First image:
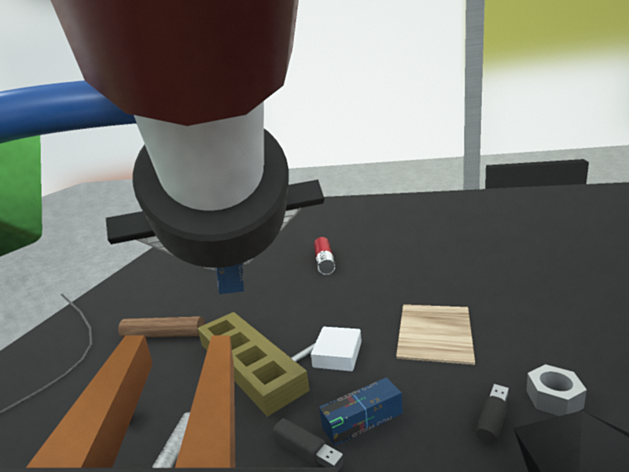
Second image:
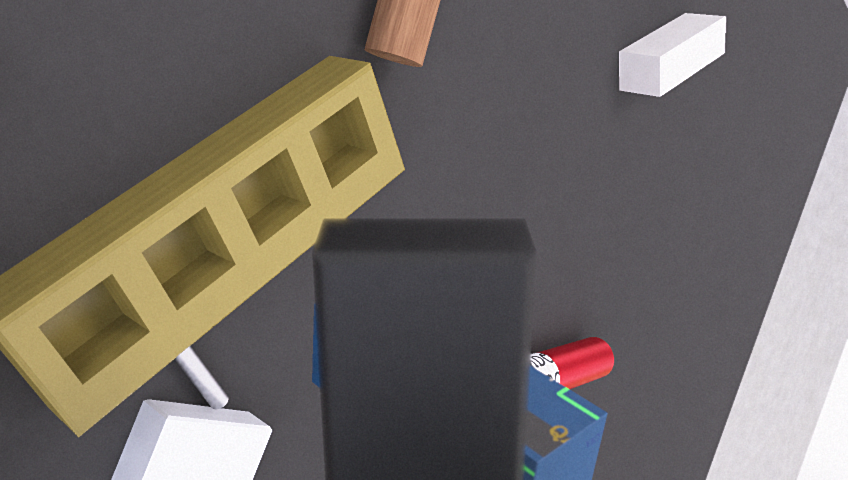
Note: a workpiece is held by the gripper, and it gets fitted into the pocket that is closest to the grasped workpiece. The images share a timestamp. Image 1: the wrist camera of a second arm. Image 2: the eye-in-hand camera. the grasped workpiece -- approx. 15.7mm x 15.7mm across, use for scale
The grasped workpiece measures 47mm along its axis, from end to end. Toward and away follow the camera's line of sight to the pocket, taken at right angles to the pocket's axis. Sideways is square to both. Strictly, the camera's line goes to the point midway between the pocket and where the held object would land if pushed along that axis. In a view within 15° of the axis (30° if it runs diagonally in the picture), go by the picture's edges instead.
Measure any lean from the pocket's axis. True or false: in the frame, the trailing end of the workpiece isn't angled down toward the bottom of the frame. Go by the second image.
False
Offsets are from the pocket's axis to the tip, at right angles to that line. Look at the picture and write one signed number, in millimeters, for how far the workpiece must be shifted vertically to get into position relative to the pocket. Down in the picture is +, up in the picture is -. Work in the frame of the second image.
+2.2 mm
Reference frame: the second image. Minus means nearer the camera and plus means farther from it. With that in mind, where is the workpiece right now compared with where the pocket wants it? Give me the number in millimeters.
-4.2 mm
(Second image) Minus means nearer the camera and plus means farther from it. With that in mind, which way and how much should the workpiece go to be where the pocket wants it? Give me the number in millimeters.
+4.2 mm
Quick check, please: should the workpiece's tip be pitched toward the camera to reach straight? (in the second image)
No
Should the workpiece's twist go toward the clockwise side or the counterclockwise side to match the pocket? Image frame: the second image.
counterclockwise
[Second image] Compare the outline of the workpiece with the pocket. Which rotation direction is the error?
Clockwise
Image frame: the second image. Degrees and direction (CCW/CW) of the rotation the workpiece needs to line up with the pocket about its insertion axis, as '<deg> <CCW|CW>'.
21 CCW
